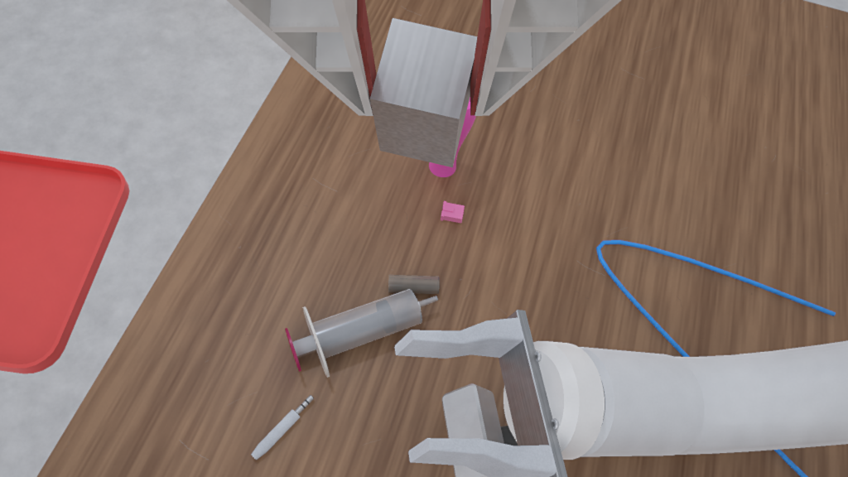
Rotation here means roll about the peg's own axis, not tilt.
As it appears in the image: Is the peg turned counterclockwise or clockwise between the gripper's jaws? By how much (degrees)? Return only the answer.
13.7° clockwise
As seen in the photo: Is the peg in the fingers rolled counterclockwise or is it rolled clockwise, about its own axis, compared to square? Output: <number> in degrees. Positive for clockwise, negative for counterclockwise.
13.7
